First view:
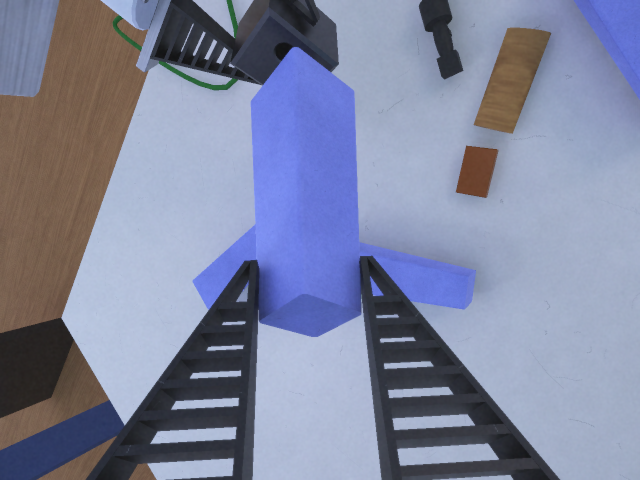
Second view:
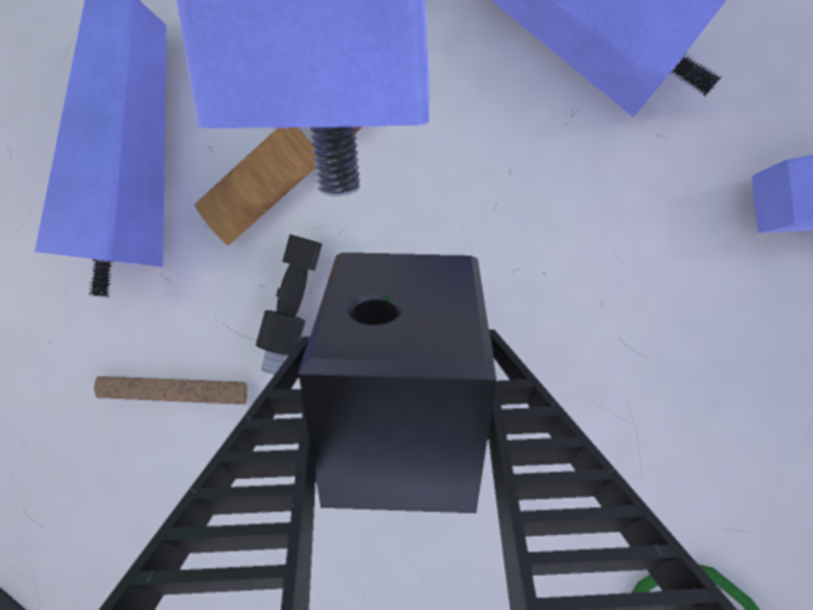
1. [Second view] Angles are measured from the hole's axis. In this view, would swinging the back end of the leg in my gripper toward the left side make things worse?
Yes

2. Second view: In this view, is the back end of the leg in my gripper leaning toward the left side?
Yes

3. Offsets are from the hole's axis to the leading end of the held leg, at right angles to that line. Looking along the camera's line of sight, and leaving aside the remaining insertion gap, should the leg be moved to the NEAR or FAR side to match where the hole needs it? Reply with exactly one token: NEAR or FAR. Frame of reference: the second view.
NEAR

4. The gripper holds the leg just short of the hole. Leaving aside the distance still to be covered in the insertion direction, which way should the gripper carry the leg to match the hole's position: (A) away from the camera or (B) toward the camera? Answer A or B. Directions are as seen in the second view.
B

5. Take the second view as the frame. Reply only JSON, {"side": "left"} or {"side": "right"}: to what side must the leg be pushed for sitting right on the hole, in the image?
{"side": "right"}
